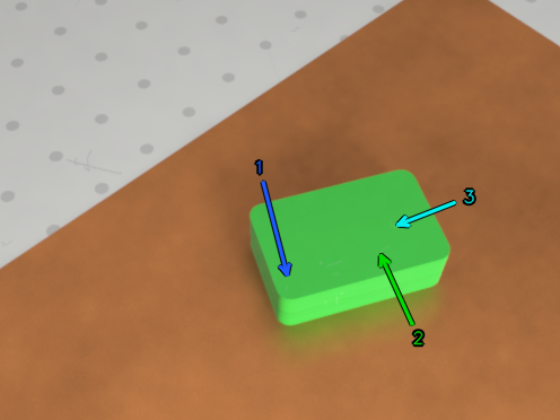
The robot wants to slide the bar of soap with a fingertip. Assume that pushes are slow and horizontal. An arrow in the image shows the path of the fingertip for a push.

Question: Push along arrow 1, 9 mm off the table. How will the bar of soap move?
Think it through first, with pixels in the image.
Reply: The push goes from (263, 182) to (287, 274).
In the image, it goes mostly down.
The center of mass is at (346, 245). Projected to the push's height, it's at (345, 249).
The push's line passes left of the center of mass.
Pushing down, left of the center of mass, turns it counterclockwise.
Answer: It slides, and turns counterclockwise by about 35° (seen from above).
